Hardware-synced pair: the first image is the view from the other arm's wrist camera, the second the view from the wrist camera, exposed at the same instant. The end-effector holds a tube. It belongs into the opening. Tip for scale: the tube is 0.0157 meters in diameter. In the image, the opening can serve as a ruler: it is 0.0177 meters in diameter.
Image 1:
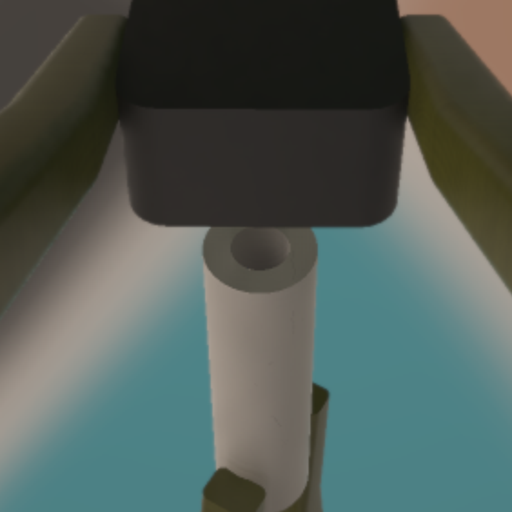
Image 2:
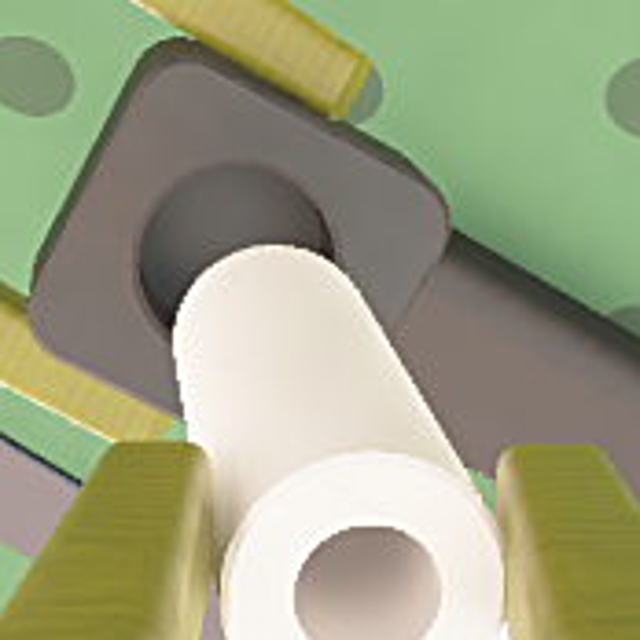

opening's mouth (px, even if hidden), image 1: (267, 138)
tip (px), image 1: (260, 247)
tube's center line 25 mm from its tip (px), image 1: (261, 358)
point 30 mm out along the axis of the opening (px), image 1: (267, 298)
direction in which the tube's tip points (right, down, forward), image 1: [-0.01, -0.79, -0.61]
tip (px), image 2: (273, 342)
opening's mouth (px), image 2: (237, 265)
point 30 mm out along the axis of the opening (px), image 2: (265, 345)
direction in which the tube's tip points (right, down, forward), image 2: [-0.12, -0.33, 0.94]
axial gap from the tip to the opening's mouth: 2.17 cm
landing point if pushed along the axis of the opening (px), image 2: (252, 285)
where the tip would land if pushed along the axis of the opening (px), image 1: (259, 127)

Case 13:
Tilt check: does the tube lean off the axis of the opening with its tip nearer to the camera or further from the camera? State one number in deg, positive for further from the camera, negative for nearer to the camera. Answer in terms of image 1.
0

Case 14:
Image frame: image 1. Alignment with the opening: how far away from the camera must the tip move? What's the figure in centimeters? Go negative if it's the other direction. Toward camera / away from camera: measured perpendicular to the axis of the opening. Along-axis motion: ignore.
-0.20

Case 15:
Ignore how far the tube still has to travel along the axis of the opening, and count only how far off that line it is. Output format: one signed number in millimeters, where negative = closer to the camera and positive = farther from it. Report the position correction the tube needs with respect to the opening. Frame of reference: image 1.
-2.0
